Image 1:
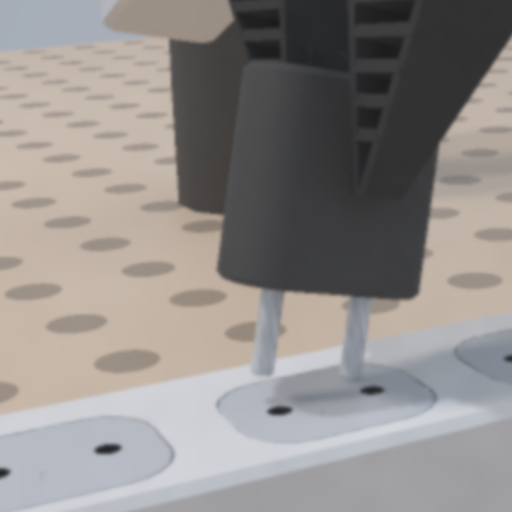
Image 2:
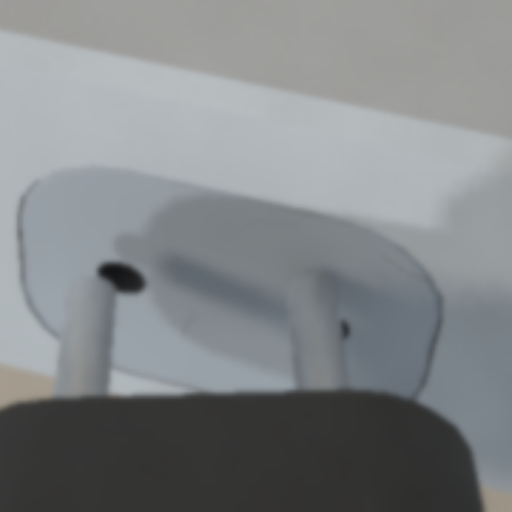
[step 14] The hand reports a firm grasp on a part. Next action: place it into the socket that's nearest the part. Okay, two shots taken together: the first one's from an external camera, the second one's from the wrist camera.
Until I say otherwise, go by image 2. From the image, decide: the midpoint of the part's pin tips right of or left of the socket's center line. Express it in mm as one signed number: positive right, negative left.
-2.0
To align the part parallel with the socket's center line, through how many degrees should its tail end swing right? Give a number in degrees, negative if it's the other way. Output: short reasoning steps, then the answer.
Tip at x=202, y=287
10 mm back along its center line: x=202, y=395
If it were straight, that would be at x=170, y=400
The difference has a component of 29.2 px right
At about 12.69 px/mm, that's 29.2 / 12.69 = 2.3 mm
Its tail end leans asin(2.3 / 10) = 13° that way, so its tip points left
=> -13
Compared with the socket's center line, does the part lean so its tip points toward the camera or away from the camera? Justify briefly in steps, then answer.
If it were straight, the part would be seen about 58° from end-on
It's seen about 50° from end-on
Its tail end leans 58 - 50 = 8° toward the camera, so its tip points away from the camera
=> Away
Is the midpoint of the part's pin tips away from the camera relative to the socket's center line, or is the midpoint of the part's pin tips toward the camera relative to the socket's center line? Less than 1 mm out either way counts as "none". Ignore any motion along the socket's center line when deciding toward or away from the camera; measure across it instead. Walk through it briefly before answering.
Image 2: tip at x=202, y=287, socket at x=221, y=302
Image 1: tip at x=306, y=376, socket at x=326, y=400
Let g be the gap along the axis, d the offset away from image 2's camera, and s the offset to the right in image 2
s ≈ -2.0 mm
In image 2 it looks -0.7 mm out along the axis: 0.85 g + 0.53 d + 0.01 s = -0.7
In image 1 it looks 4.8 mm out along the axis: 0.92 g - 0.36 d + 0.11 s = 4.8
Solving: g = 3.0 mm, d = -6.2 mm
=> Toward
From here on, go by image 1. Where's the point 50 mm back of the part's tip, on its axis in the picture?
x=341, y=118
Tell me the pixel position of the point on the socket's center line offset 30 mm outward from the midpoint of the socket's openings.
x=320, y=247
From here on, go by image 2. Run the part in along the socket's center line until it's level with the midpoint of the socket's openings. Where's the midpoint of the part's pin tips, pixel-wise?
x=210, y=257
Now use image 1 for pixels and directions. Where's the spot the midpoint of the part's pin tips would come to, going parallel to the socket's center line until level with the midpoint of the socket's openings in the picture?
x=307, y=391
